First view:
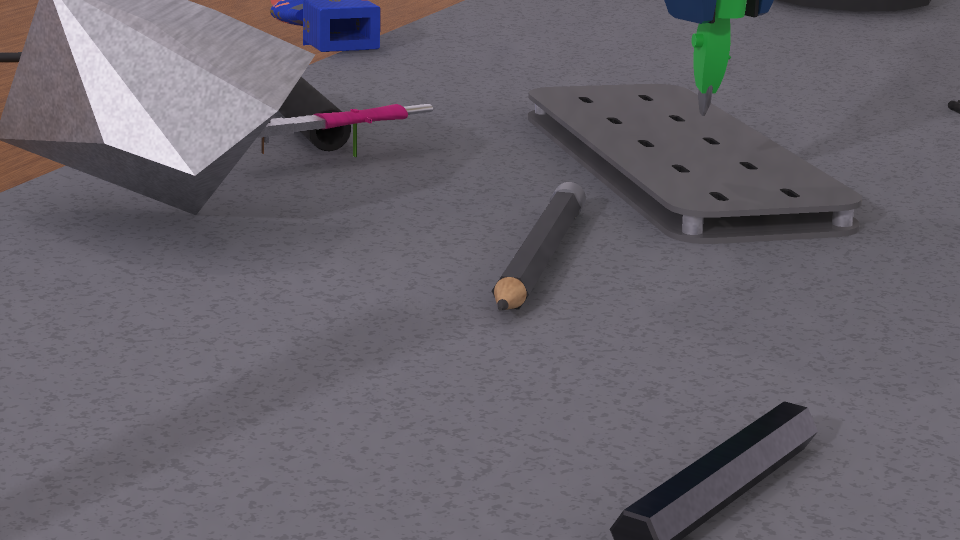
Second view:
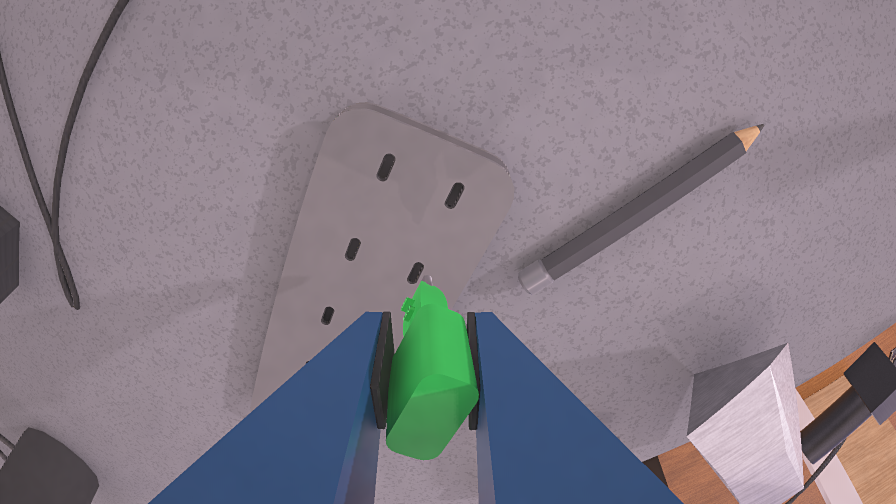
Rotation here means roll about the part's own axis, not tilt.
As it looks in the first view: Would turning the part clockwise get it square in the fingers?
no
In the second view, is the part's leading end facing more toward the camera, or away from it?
away
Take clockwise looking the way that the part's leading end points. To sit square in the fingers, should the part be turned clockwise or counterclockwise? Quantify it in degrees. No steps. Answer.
counterclockwise, 27 degrees
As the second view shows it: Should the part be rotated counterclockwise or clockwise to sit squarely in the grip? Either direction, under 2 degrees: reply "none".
counterclockwise
